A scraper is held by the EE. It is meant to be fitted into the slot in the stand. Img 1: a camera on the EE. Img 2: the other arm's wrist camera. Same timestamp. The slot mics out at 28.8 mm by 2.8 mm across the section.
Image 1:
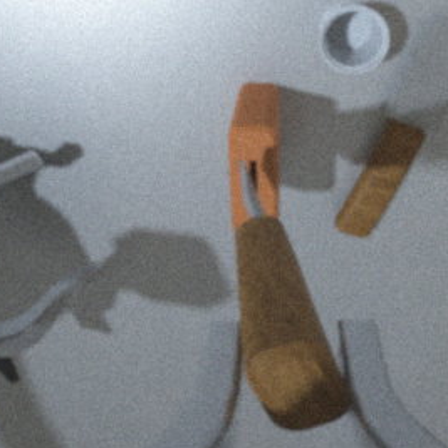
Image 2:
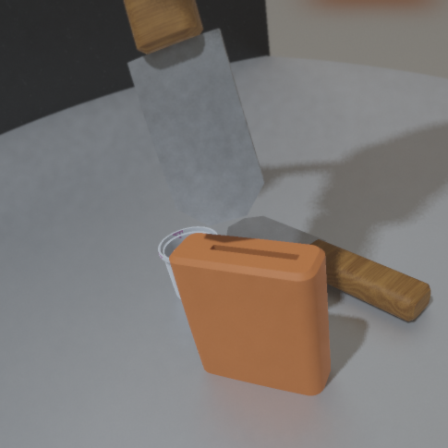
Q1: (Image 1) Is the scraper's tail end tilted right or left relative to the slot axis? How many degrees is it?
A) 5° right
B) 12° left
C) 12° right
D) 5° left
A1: A
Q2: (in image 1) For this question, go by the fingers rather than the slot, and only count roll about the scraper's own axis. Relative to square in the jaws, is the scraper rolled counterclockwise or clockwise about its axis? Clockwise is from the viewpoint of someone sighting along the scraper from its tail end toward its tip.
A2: counterclockwise
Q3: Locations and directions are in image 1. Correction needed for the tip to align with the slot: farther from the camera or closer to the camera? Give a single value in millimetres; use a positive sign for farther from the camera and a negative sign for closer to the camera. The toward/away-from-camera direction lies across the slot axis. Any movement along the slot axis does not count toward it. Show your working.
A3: Image 1: tip at (254, 190), slot at (254, 193)
Image 2: tip at (227, 220), slot at (253, 251)
Let g be the gap along the axis, d the offset away from image 1's camera, and s the offset to the right in image 1
s ≈ 0.1 mm
In image 1 it looks -1.3 mm out along the axis: 0.51 g + 0.86 d = -1.3
In image 2 it looks 10.5 mm out along the axis: 0.85 g - 0.31 d + 0.44 s = 10.5
Solving: g = 9.7 mm, d = -7.2 mm
=> 7.2
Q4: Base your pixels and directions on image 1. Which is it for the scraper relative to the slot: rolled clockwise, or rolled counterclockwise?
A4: counterclockwise
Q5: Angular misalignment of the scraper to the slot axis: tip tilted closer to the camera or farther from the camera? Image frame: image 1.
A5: farther
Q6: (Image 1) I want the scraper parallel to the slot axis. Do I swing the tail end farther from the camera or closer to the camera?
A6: farther
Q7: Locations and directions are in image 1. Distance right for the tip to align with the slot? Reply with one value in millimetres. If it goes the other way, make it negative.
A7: -0.1
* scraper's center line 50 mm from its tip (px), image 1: (264, 241)
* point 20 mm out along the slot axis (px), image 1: (251, 221)
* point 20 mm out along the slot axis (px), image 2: (243, 191)
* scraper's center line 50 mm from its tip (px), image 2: (175, 57)
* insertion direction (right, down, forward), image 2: [0.05, 0.80, 0.60]
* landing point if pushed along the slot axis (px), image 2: (233, 247)
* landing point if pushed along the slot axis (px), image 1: (255, 177)
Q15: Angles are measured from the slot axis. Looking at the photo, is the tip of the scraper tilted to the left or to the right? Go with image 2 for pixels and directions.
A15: To the right.
